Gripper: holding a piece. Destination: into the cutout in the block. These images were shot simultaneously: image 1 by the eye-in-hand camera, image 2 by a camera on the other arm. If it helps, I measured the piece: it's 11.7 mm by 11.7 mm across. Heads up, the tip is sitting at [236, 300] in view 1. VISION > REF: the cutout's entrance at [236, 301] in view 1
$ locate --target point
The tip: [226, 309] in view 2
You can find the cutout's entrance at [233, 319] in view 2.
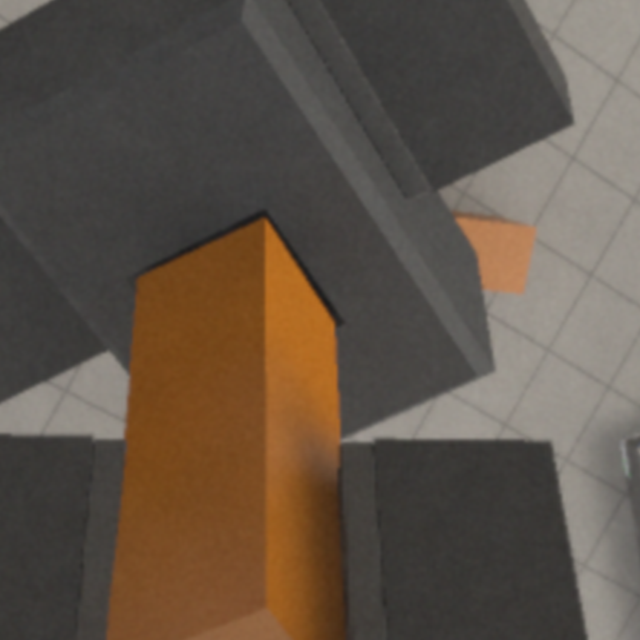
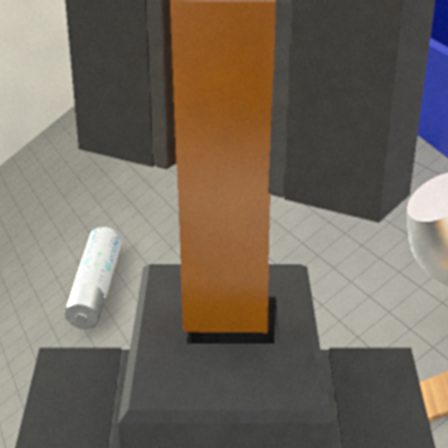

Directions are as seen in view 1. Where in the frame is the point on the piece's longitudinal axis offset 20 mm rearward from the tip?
[234, 456]
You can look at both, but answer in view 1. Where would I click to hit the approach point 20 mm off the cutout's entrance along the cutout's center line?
[234, 456]
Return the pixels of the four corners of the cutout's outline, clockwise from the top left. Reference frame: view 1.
[124, 278], [265, 208], [346, 323], [209, 387]
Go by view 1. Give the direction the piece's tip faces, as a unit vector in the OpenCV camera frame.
[0.01, -0.63, 0.77]
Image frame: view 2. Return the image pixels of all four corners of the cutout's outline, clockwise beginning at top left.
[189, 296], [276, 296], [280, 344], [186, 344]
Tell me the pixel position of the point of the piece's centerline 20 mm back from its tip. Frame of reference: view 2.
[225, 181]
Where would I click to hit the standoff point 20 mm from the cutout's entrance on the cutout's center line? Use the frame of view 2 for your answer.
[233, 194]
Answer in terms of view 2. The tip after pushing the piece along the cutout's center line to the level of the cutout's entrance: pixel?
[226, 325]
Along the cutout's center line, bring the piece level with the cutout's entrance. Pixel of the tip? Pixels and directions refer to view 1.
[237, 281]
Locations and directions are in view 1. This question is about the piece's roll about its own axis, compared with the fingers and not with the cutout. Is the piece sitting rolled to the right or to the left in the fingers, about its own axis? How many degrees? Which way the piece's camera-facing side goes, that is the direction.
30° left
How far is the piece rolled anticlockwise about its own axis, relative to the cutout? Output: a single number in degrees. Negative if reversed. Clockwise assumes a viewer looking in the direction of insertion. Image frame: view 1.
-2
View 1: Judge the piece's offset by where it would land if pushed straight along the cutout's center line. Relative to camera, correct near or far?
Far
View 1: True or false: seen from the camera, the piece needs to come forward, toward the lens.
False
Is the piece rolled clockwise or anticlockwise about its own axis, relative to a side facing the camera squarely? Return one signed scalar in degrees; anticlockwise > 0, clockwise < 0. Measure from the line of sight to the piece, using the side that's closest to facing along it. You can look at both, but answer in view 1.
30
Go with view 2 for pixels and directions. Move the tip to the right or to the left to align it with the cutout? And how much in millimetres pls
1.0 mm right
